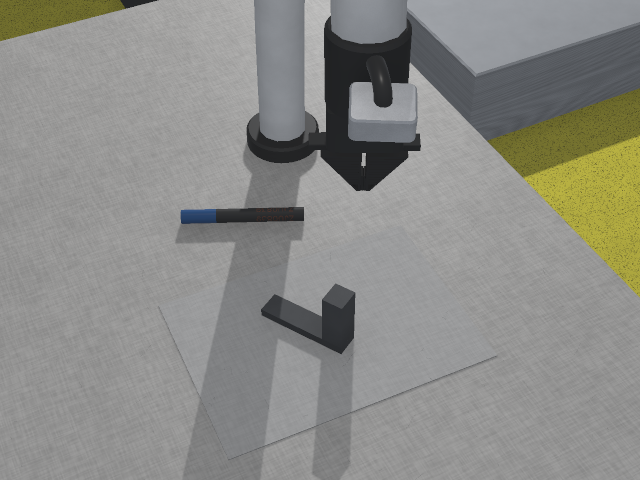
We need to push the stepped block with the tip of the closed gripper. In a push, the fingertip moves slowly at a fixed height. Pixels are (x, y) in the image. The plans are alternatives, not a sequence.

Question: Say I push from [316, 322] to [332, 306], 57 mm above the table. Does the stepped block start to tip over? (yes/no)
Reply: yes

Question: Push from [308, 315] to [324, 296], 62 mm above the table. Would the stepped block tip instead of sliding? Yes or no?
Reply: Yes

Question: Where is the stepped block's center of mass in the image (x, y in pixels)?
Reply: [325, 319]
